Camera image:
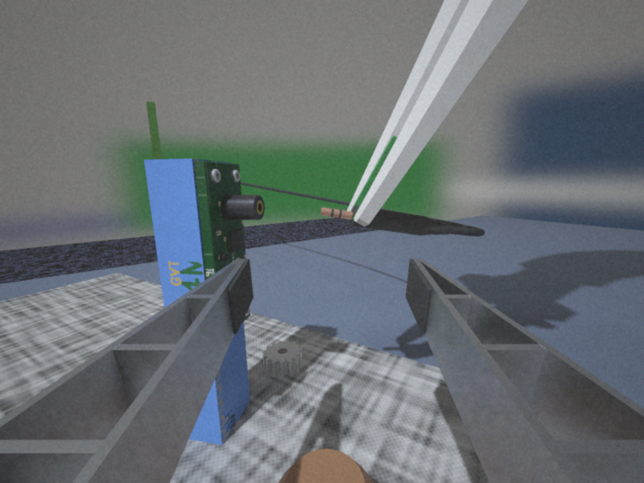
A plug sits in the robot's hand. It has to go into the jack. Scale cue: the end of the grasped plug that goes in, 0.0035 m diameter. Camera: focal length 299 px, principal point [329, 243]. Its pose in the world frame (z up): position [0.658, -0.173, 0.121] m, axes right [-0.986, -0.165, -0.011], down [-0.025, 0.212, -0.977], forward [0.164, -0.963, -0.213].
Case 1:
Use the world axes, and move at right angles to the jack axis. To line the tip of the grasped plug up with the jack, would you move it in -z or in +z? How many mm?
+z, 1.9 mm

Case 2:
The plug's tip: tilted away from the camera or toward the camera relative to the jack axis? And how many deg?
toward, 20°

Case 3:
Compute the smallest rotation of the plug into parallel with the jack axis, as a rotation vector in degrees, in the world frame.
[0, 10, -19]

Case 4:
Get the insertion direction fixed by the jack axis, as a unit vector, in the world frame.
[1.00, -0.03, 0.00]

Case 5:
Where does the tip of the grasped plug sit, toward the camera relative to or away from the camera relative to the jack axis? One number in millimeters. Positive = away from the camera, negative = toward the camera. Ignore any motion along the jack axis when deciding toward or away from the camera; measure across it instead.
+6.0

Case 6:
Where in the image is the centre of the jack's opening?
[259, 207]

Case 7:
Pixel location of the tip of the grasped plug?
[321, 211]

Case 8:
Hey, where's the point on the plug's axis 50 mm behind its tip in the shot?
[429, 226]

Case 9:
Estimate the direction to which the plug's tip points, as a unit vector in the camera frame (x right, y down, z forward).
[-0.98, -0.13, -0.16]

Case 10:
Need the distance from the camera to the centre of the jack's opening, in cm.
13.0 cm

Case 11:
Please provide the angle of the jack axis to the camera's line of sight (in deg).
65°

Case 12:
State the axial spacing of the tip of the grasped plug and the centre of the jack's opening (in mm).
25.1 mm

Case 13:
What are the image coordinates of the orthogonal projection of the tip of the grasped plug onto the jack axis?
[317, 208]

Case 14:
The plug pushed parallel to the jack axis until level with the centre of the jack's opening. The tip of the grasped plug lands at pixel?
[265, 210]
